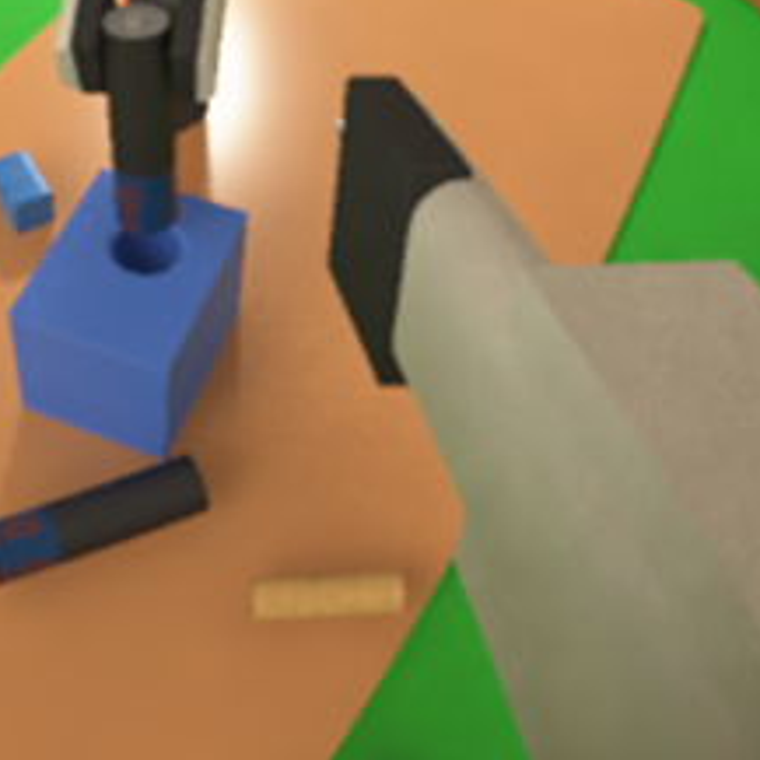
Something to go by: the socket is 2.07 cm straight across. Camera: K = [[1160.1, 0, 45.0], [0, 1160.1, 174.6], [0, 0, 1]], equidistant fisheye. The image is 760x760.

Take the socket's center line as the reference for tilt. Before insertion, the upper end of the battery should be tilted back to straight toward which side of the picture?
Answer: Right
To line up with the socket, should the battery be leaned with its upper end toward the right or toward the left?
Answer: Its upper end should be leaned toward the right.
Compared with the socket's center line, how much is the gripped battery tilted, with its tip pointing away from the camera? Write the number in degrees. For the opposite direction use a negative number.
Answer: -6.9
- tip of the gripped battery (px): (147, 215)
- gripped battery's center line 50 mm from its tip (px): (138, 69)
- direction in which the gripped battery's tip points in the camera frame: [0.10, 0.78, 0.62]
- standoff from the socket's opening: 0.0114 m
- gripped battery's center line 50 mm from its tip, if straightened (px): (146, 83)
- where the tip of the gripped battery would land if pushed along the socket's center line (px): (147, 241)
